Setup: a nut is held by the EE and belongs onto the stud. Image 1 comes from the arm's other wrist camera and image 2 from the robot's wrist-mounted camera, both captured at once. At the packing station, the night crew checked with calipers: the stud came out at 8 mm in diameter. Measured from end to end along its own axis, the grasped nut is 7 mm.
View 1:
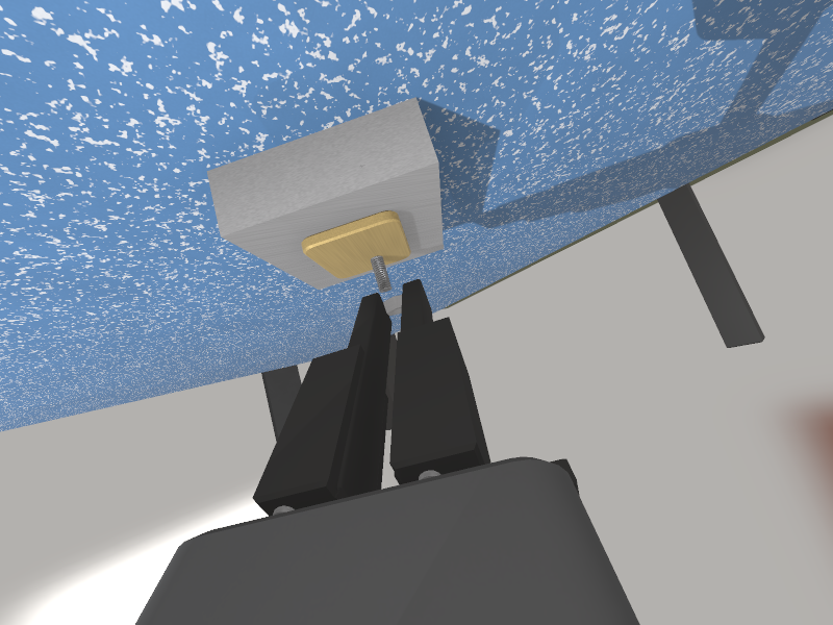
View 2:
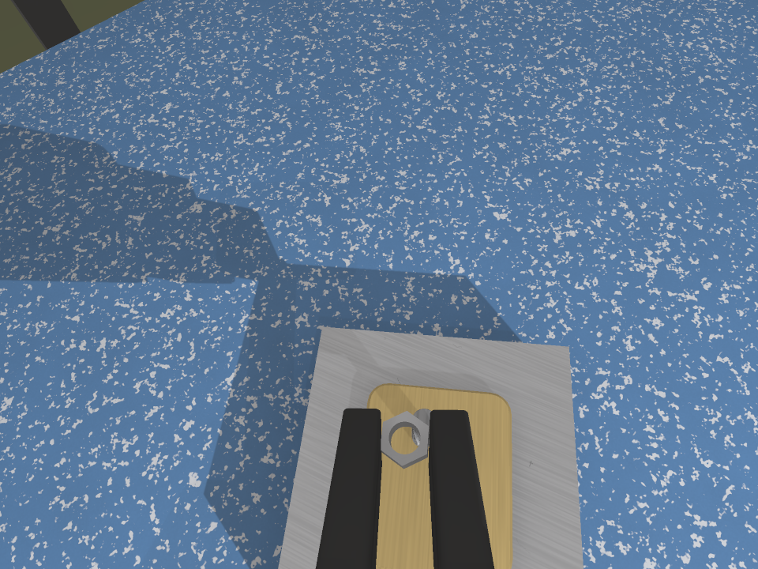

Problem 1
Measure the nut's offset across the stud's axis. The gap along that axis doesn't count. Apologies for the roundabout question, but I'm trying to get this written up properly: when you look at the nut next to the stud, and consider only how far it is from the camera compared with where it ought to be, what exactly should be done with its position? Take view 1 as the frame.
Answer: Move it farther from the camera
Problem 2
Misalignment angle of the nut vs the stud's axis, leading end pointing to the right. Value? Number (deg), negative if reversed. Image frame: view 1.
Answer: -2
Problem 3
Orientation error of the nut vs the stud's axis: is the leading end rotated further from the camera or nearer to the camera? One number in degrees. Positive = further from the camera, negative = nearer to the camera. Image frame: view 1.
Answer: 3
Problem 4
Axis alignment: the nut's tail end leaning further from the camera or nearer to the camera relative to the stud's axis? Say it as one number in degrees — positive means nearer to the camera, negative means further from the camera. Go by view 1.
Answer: 3
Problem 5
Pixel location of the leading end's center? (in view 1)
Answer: (395, 299)
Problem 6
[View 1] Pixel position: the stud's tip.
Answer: (385, 290)
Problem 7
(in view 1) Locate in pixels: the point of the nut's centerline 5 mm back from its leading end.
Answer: (398, 307)
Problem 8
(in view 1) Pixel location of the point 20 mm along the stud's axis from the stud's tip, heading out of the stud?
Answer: (395, 322)
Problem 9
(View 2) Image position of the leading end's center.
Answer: (406, 442)
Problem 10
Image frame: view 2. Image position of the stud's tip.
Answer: (424, 420)
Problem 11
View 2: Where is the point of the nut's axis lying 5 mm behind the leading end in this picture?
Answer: (405, 438)
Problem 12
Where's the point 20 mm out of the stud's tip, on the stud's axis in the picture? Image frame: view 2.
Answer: (425, 401)
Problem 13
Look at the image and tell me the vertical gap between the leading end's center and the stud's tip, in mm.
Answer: 9.1 mm
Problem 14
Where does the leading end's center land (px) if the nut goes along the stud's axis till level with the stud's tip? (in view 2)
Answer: (406, 448)
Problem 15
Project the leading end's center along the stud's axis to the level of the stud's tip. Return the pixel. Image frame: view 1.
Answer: (390, 284)
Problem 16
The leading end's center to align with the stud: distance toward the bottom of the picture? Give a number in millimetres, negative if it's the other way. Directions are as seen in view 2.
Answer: -8.4
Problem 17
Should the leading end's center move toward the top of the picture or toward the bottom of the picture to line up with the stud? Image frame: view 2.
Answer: up
